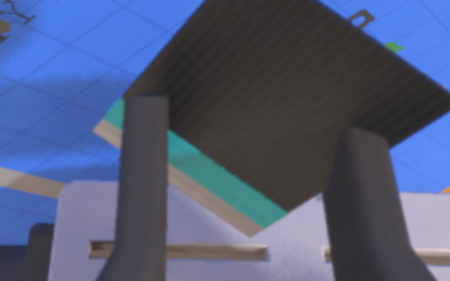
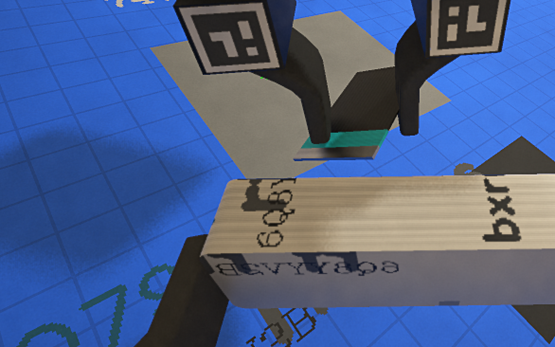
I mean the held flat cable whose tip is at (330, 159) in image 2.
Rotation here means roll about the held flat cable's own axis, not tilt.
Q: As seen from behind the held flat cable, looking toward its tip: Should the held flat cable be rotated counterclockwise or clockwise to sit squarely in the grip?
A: Counterclockwise
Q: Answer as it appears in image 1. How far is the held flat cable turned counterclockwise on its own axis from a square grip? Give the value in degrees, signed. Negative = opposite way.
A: -23.0
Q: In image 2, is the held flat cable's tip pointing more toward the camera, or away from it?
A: Toward
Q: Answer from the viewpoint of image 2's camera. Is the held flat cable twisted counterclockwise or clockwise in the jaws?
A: Counterclockwise
